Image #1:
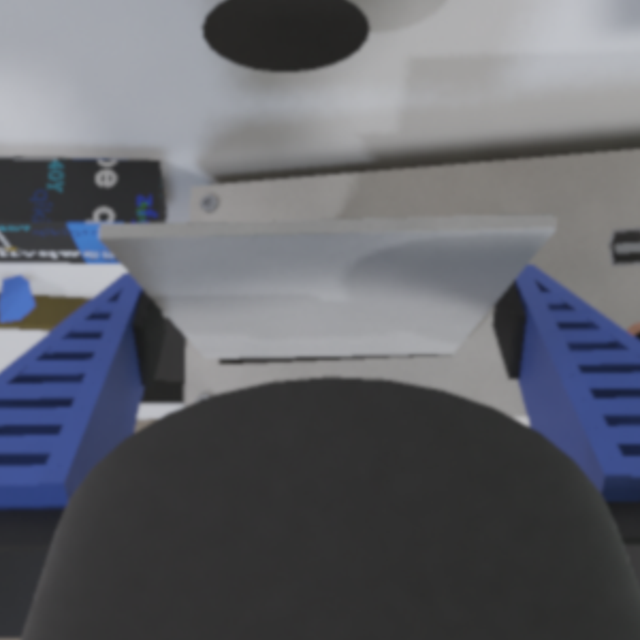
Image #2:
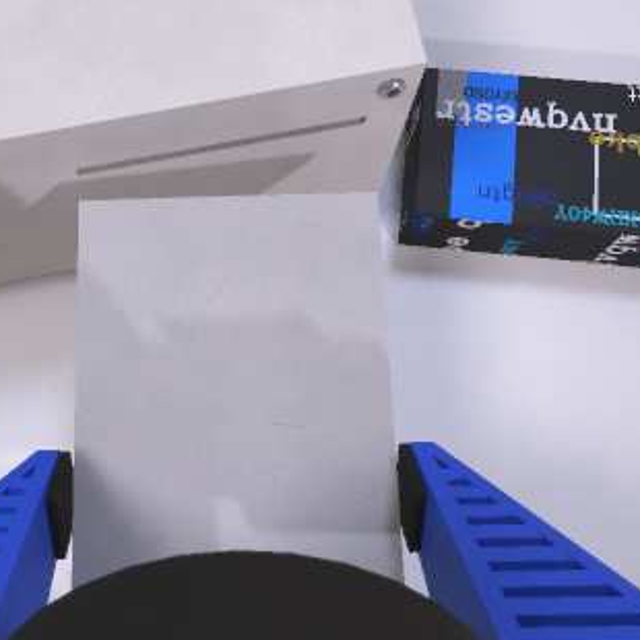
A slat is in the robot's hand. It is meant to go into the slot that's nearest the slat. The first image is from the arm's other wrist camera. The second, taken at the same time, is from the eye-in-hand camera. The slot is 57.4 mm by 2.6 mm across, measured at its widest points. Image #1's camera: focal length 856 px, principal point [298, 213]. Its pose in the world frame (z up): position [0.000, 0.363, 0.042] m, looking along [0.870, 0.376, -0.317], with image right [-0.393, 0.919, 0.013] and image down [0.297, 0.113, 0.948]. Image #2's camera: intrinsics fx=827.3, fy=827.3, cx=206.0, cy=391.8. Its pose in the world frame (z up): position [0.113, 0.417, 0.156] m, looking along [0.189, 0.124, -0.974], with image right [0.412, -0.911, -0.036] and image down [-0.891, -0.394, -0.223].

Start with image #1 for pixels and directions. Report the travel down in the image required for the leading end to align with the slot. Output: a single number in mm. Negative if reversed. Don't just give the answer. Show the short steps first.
Leading end at [328, 351], slot at [332, 355]
Gap along the axis ≈ 11.5 mm
Pushed straight in, it lands at [336, 359]
Its miss has a component of 4.5 px down in the image
Scale that way ≈ 4.12 px/mm
Offset = 4.5 / 4.12 = 1.1 mm
Answer: -1.1
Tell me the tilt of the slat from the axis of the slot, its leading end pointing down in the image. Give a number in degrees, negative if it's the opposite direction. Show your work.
Leading end at [328, 351]
50 mm back along its center line: [327, 305]
If it were straight, that would be at [282, 307]
The difference has a component of 0.6 px up in the image
At about 5.6 px/mm, that's 0.6 / 5.6 = 0.1 mm
Its back end leans asin(0.1 / 50) = 0° that way
Answer: 0
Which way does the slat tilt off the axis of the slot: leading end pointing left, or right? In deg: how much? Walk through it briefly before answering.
Leading end at [328, 351]
50 mm back along its center line: [327, 305]
If it were straight, that would be at [282, 307]
The difference has a component of 44.7 px right
At about 5.6 px/mm, that's 44.7 / 5.6 = 8.0 mm
Its back end leans asin(8.0 / 50) = 9° that way, so its leading end points left
Answer: 9° left
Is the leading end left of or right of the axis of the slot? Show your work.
Leading end at [328, 351], slot at [332, 355]
Gap along the axis ≈ 11.5 mm
Pushed straight in, it lands at [336, 359]
Its miss has a component of 3.7 px right
Scale that way ≈ 4.06 px/mm
Offset = 3.7 / 4.06 = 0.9 mm
Answer: right
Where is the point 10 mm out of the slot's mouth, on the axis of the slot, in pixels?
[325, 348]
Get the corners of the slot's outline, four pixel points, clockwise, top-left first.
[219, 354], [451, 344], [452, 355], [219, 365]
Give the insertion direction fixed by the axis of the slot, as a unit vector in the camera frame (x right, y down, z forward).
[0.20, 0.31, 0.93]
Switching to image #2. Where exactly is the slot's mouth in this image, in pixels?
[221, 146]
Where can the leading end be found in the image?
[227, 197]
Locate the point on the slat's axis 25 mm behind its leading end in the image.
[230, 322]
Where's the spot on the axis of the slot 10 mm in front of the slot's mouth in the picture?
[230, 192]
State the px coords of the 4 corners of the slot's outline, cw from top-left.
[75, 169], [366, 116], [364, 123], [78, 175]
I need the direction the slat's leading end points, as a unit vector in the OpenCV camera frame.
[-0.02, -0.97, 0.22]
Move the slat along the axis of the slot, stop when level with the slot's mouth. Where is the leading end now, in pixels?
[216, 144]
